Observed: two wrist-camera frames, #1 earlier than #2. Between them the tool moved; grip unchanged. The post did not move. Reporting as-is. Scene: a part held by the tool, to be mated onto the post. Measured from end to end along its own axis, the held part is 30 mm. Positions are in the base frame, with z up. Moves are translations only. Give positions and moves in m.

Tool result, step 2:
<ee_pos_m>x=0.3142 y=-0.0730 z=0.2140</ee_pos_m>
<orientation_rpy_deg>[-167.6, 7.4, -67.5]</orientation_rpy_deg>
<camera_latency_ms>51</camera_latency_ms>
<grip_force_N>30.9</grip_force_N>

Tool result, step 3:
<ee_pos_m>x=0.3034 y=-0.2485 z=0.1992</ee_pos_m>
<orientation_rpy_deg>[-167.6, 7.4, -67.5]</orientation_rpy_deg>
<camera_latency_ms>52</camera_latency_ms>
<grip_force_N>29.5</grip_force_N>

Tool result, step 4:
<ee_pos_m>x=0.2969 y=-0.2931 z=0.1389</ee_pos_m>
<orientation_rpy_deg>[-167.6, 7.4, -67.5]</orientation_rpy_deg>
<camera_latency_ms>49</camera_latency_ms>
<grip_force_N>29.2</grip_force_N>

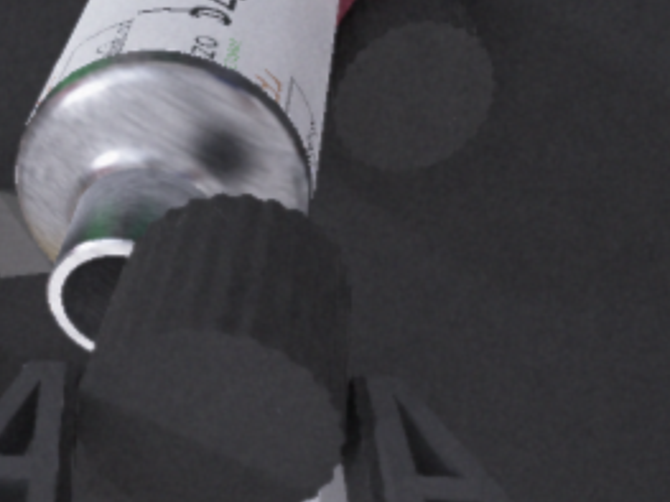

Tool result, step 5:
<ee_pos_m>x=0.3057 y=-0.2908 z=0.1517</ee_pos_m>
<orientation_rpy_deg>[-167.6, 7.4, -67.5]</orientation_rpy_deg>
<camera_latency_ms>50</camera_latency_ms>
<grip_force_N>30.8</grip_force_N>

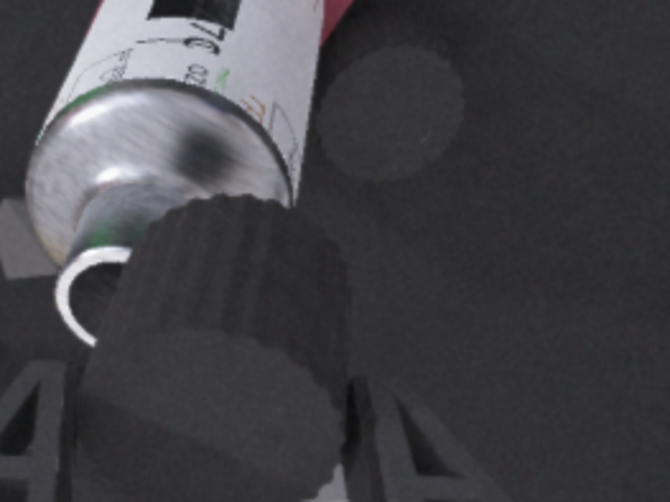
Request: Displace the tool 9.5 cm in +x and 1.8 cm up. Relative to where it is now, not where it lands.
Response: x=0.0950 y=0.0000 z=0.0180
